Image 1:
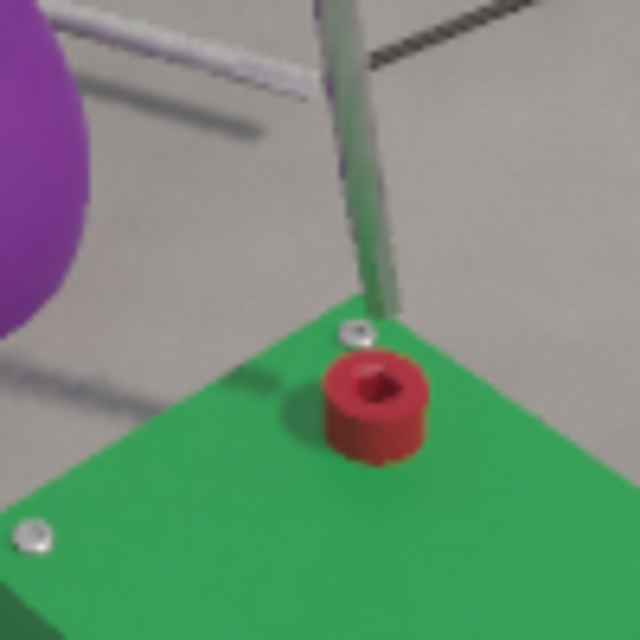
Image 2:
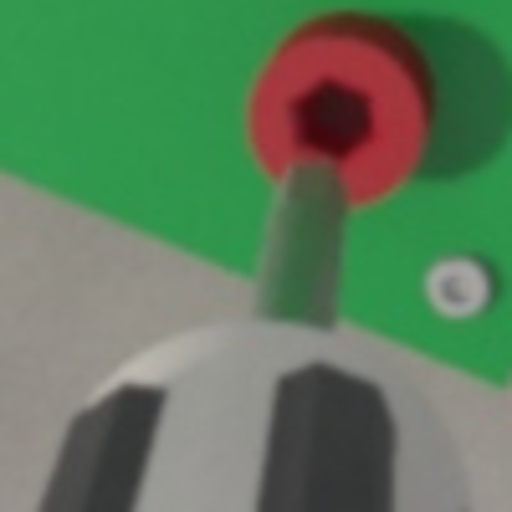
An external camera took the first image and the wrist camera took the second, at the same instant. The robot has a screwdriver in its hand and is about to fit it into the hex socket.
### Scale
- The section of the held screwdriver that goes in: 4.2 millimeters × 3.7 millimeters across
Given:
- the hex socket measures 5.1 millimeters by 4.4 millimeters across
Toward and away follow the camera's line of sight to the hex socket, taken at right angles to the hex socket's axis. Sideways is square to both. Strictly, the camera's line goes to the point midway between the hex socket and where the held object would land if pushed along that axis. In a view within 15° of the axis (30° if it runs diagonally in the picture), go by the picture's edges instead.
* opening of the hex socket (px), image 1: (375, 384)
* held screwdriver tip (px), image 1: (383, 308)
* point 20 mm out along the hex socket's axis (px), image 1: (381, 228)
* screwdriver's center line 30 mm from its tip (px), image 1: (346, 72)
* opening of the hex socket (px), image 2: (335, 123)
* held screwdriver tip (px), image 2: (312, 190)
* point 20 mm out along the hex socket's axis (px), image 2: (279, 233)
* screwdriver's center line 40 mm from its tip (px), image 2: (279, 403)
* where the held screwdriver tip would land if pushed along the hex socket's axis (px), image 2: (335, 144)
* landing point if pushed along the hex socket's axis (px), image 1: (380, 376)

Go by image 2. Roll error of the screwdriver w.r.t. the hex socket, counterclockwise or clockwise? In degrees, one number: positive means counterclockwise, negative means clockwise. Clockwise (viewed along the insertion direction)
21.7

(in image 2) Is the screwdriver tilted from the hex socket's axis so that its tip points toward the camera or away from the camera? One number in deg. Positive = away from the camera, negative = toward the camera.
7.4

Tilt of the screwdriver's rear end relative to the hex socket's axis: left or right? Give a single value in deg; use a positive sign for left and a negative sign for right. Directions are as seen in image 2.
-4.1

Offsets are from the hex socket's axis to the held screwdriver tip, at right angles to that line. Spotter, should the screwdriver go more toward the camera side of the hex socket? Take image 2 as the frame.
Yes

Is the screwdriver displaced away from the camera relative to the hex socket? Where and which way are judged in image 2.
Yes
